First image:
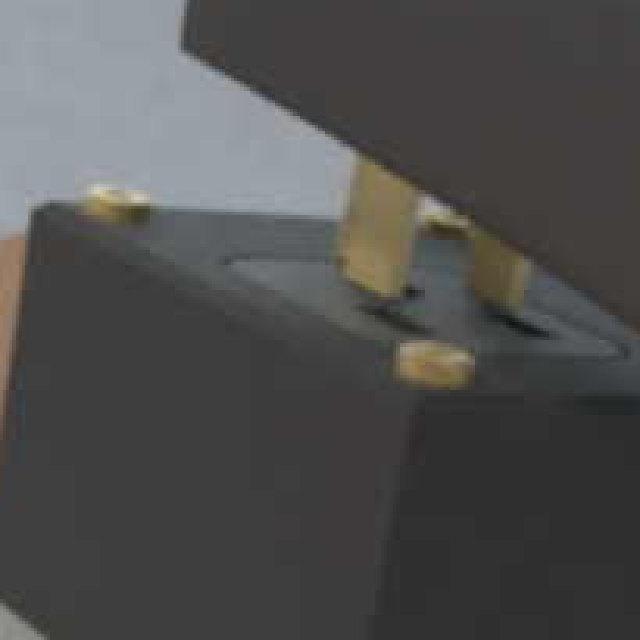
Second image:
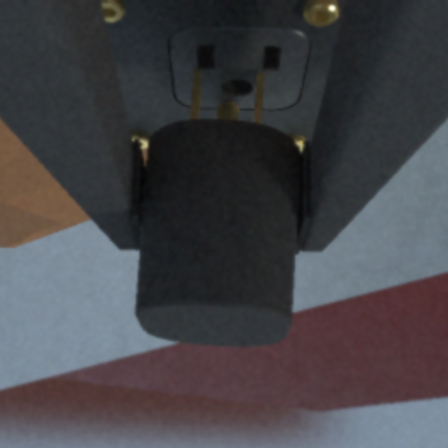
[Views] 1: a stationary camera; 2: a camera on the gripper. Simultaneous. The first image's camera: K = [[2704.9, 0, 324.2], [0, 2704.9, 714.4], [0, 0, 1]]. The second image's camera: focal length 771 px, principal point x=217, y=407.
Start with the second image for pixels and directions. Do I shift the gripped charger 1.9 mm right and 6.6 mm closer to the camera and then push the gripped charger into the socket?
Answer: Not yet. Swing the gripped charger's back end 2 degrees right, pivoting on its tip. Then make that move, and guide it straight in.
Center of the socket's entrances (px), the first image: x=424, y=306
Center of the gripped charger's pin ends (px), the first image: x=398, y=281
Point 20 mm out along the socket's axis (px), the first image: x=470, y=66
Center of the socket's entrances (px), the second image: x=238, y=72
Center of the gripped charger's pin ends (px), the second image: x=228, y=91
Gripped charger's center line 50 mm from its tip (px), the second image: x=213, y=325
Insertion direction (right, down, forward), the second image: [0.02, -0.99, 0.12]
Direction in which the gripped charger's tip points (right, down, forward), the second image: [0.06, -0.99, 0.11]
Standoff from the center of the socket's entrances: 0.4 mm
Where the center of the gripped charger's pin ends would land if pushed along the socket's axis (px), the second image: x=228, y=90
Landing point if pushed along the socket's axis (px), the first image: x=397, y=286

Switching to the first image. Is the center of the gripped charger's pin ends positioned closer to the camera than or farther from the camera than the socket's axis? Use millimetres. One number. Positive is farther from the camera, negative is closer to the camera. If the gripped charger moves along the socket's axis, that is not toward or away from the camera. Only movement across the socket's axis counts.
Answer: 6.4

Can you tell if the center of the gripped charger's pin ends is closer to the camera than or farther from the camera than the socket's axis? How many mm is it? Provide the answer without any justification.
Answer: Farther, 6.4 mm

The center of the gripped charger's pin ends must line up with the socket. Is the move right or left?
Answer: Right
